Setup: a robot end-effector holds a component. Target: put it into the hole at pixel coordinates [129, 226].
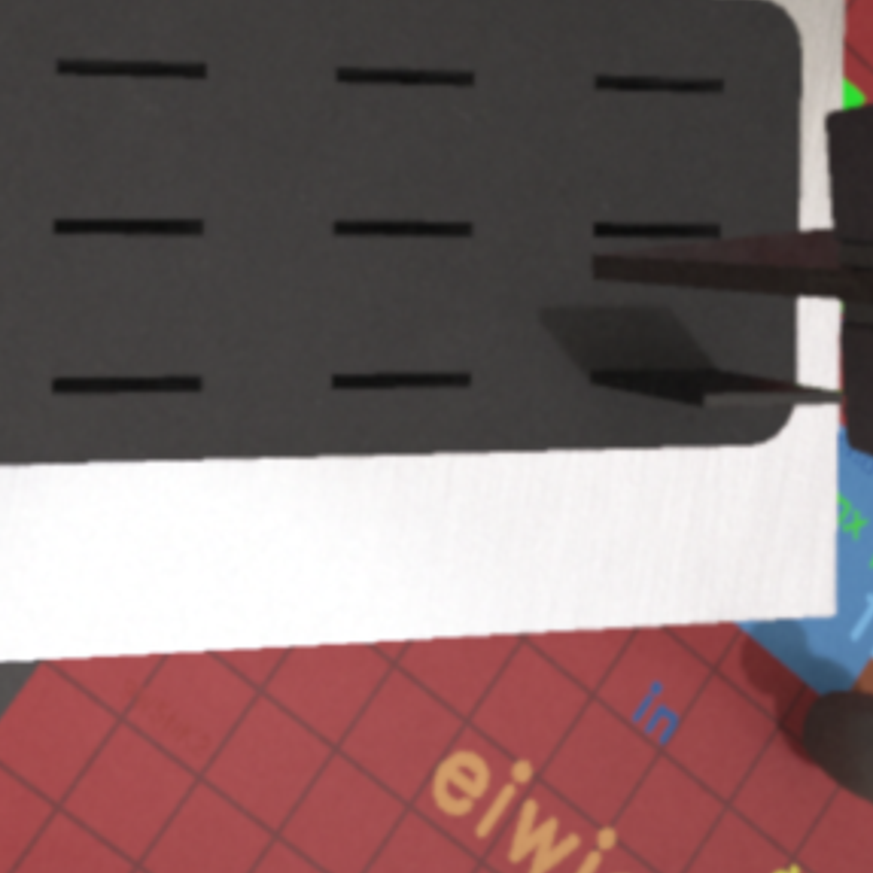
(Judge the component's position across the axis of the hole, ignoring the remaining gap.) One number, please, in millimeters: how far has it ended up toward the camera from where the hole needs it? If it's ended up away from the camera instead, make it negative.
-17.0 mm
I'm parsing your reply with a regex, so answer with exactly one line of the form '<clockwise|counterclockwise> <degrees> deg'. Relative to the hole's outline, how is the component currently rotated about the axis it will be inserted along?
counterclockwise 6 deg
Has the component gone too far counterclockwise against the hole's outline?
Yes
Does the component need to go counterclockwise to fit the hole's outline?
No
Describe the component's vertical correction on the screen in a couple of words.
Move it down
